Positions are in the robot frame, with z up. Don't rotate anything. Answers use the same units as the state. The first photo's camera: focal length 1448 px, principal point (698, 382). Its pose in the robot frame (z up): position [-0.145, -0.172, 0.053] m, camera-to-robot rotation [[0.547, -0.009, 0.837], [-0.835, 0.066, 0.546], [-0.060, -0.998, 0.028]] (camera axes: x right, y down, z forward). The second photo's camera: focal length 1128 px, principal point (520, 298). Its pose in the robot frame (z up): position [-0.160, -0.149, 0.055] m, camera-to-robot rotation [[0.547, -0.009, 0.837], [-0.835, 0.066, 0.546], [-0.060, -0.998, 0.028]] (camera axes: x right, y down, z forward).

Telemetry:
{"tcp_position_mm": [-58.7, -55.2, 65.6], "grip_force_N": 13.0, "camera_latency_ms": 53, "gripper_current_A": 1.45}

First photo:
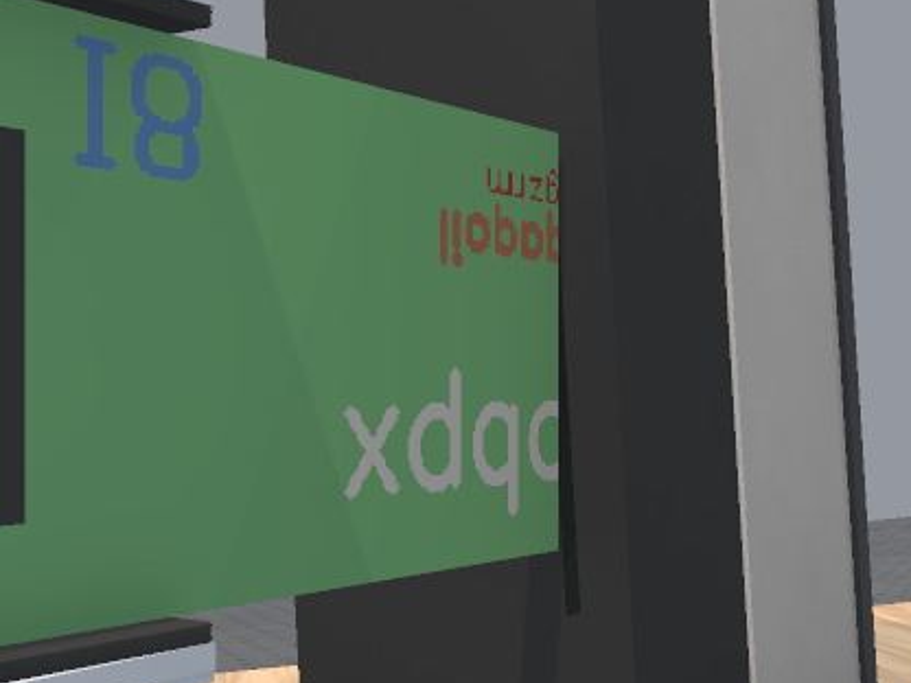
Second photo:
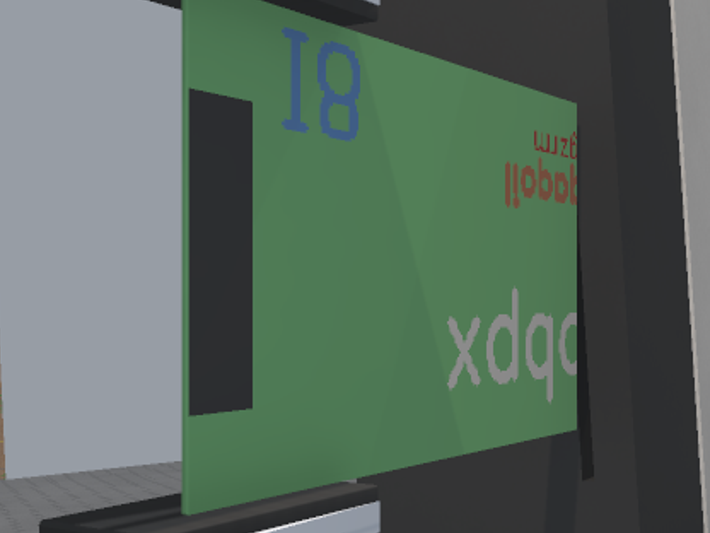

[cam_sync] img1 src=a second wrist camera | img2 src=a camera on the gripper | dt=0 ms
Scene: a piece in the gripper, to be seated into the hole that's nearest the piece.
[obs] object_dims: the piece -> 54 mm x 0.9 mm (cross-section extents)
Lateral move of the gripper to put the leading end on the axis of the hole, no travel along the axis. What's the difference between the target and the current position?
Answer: [-0.1, 0.6, -8.1]
